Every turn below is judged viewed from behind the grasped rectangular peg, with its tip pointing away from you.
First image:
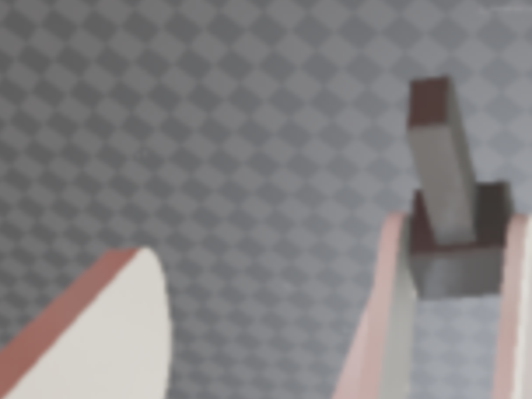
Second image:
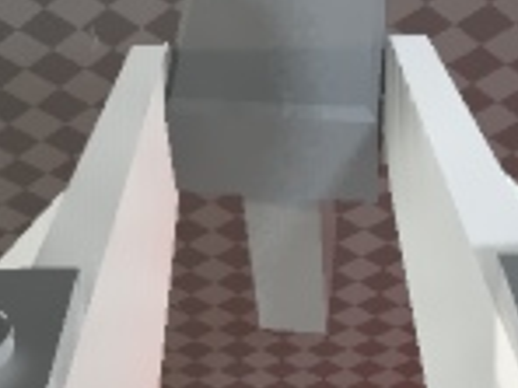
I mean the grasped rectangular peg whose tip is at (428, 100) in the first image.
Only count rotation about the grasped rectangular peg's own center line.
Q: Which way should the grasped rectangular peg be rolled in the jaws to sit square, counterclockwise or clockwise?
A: counterclockwise
